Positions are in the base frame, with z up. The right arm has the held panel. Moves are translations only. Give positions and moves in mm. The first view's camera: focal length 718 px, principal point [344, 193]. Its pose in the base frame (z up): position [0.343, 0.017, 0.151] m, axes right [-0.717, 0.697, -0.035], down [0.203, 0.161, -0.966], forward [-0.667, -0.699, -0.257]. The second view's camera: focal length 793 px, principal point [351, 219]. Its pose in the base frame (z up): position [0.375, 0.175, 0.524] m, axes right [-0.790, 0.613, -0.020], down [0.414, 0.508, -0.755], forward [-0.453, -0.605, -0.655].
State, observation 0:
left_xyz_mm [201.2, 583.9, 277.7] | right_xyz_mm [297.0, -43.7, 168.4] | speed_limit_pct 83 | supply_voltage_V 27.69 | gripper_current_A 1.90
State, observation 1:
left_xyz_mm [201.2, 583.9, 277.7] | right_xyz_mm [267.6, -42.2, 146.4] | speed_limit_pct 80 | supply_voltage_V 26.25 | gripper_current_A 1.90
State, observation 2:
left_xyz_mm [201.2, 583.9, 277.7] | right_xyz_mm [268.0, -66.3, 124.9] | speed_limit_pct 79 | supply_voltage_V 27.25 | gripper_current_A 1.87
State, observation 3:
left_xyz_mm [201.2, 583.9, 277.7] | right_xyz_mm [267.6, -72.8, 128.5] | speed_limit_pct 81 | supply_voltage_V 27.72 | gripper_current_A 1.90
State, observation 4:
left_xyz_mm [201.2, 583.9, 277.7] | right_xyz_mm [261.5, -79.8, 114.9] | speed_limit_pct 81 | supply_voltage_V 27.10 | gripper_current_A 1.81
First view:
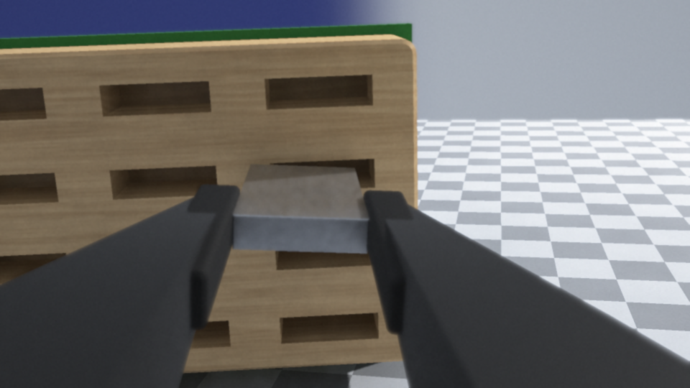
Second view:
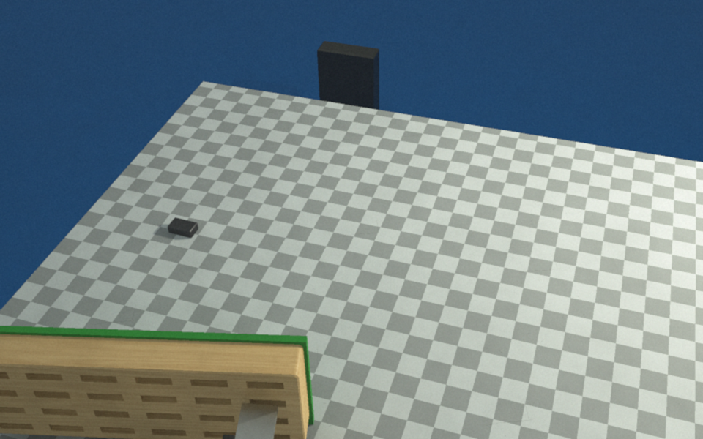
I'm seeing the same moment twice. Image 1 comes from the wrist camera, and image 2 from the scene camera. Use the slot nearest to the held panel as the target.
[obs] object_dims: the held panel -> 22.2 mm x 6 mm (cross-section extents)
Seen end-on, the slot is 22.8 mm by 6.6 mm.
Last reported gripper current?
1.81 A

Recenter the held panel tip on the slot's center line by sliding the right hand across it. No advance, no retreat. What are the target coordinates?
[258.2, -76.9, 114.8]

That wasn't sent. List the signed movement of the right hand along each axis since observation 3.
[-6.1, -7.0, -13.6]

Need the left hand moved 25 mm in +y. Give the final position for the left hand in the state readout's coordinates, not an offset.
[201.2, 608.9, 277.7]
